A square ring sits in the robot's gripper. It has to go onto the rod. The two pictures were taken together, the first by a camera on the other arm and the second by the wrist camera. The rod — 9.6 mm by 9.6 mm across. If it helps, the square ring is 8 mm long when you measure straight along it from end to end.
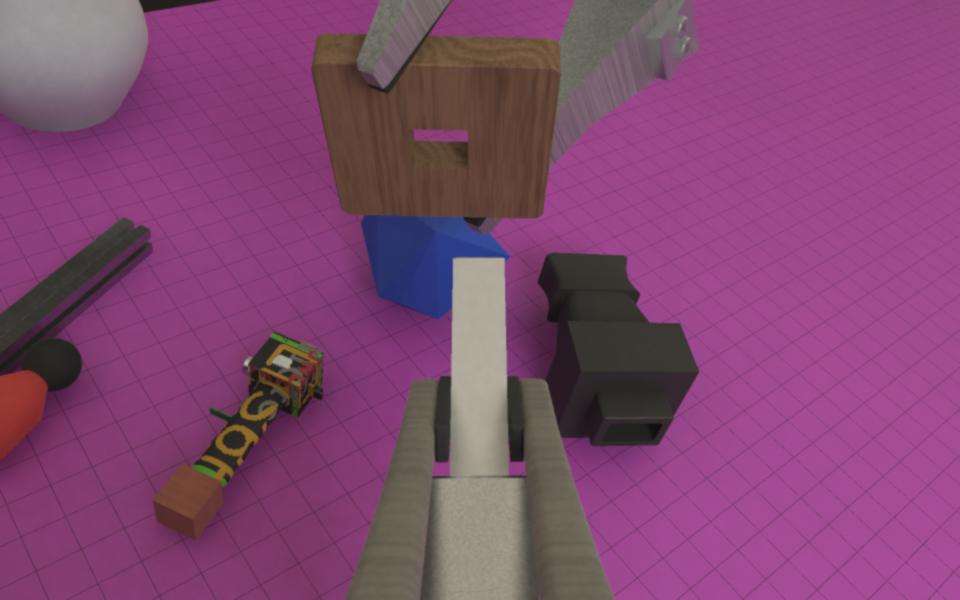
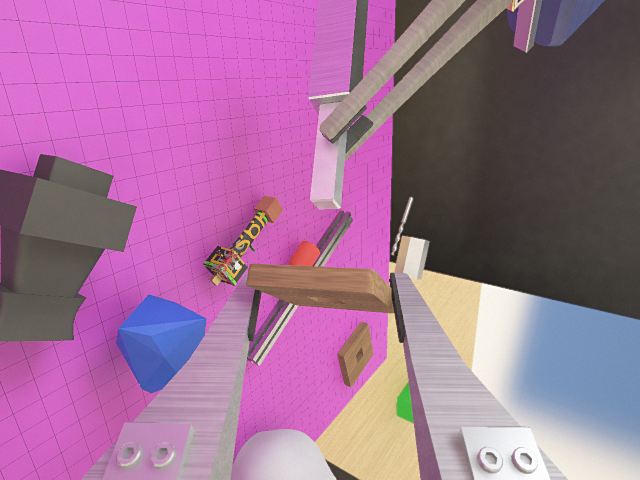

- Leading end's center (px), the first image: [439, 150]
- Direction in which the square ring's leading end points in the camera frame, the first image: [-0.02, 0.86, -0.52]

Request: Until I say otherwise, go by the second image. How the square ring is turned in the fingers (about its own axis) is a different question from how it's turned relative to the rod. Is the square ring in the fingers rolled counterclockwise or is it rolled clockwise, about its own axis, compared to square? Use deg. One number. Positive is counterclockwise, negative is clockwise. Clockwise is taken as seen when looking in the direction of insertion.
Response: +19

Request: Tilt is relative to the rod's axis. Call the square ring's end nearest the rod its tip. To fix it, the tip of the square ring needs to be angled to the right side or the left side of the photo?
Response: It needs to be angled to the left side.

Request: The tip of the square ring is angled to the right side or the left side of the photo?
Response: It is angled to the right side.

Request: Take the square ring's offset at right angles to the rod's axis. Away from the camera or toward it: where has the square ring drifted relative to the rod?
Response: Away from it

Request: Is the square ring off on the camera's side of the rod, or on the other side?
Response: the other side
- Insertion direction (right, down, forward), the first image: [0.00, 0.87, -0.49]
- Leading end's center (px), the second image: [328, 280]
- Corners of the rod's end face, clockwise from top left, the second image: [312, 201], [332, 201], [338, 208], [319, 209]
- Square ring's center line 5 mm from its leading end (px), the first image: [440, 132]
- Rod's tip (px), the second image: [325, 205]
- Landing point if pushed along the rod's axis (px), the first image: [436, 265]
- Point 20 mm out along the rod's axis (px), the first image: [478, 185]
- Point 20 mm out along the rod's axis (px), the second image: [320, 254]
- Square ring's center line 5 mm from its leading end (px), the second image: [327, 293]
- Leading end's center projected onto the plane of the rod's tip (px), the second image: [334, 212]
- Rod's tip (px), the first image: [478, 268]

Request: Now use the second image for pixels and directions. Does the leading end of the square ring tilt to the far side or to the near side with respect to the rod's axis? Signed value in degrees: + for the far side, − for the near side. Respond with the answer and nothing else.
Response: +1

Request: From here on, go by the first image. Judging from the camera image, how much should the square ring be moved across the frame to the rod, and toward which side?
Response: 8.2 mm toward the right

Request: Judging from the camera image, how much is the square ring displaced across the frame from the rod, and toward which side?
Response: 8.2 mm toward the left
